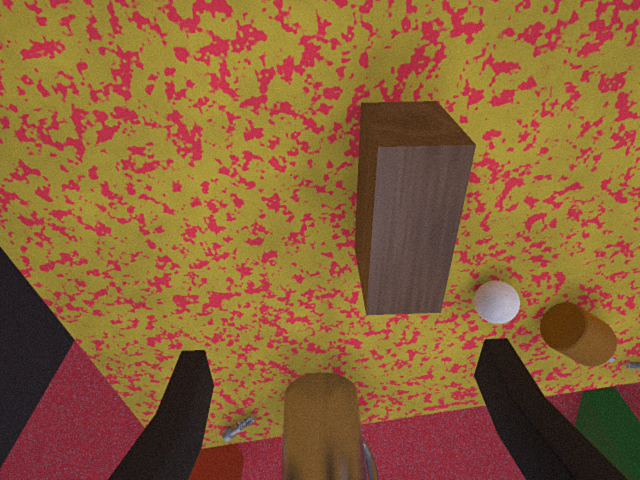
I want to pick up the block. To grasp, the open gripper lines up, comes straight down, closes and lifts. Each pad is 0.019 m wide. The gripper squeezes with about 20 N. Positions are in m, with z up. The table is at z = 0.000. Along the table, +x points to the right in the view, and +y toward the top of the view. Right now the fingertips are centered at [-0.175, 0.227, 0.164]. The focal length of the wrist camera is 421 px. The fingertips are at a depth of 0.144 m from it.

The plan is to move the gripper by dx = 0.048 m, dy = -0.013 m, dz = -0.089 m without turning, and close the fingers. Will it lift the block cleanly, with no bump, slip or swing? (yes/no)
no

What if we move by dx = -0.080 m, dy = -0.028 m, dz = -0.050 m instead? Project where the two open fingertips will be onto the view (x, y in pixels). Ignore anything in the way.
[66, 324] and [263, 317]

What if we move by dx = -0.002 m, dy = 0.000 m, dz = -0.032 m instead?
[220, 303] and [447, 295]

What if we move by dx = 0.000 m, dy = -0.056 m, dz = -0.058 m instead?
[245, 347] and [418, 341]

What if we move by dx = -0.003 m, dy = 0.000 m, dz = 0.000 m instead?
[202, 369] and [471, 358]
